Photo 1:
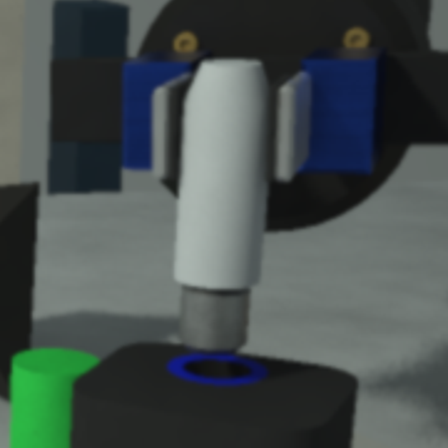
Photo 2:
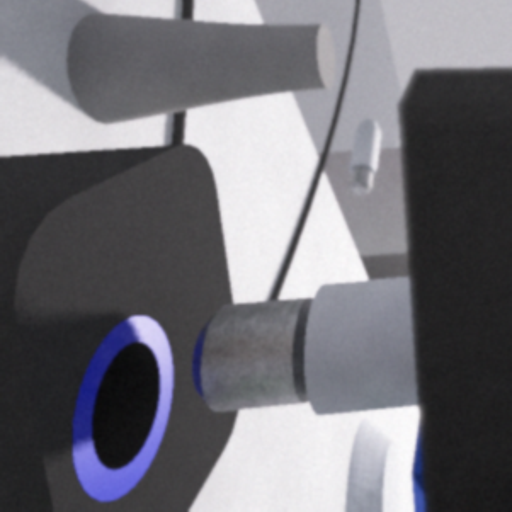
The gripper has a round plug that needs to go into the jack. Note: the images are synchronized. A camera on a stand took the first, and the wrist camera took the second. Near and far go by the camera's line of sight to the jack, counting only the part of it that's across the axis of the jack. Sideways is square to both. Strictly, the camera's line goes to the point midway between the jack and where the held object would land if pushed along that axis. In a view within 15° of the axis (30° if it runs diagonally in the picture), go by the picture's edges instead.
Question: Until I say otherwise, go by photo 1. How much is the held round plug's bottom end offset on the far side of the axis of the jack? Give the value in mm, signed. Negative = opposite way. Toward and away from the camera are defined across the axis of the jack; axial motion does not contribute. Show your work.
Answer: Photo 1: tip at (211, 349), jack at (216, 369)
Photo 2: tip at (209, 357), jack at (128, 403)
Let g be the gap along the axis, d the offset away from photo 1's camera, and s the offset to the right in photo 1
s ≈ -1.2 mm
In photo 1 it looks 3.7 mm out along the axis: 0.95 g + 0.3 d = 3.7
In photo 2 it looks -4.3 mm across the axis (down is positive): 0.76 d - 0.65 s = -4.3
Solving: g = 6.0 mm, d = -6.7 mm
Answer: -6.7
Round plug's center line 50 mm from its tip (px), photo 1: (230, 85)
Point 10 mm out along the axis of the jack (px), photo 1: (220, 320)
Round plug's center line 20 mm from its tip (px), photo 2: (371, 343)
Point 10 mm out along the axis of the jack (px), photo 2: (219, 394)
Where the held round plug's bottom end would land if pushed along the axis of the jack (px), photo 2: (159, 362)
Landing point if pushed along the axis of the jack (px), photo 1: (209, 379)
